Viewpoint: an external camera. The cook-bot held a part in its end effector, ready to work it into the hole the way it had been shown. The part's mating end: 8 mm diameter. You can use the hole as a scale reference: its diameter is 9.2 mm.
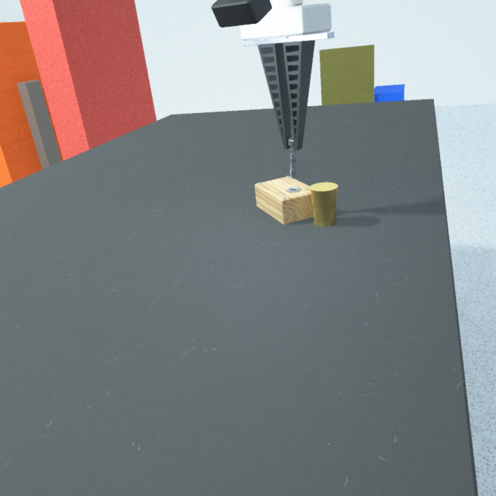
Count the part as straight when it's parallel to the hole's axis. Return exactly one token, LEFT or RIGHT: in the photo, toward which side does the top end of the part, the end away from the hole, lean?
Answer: RIGHT

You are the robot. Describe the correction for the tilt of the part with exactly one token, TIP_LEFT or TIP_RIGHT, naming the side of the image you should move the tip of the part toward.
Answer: TIP_RIGHT
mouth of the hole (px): (293, 189)
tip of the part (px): (293, 177)
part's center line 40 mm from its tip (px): (293, 147)
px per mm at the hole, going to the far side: 0.2
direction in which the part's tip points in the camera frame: [0.03, 0.88, 0.47]
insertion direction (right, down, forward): [0.11, 0.90, 0.42]
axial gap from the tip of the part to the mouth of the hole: 15 mm
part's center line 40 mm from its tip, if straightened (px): (290, 146)
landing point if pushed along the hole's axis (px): (293, 189)
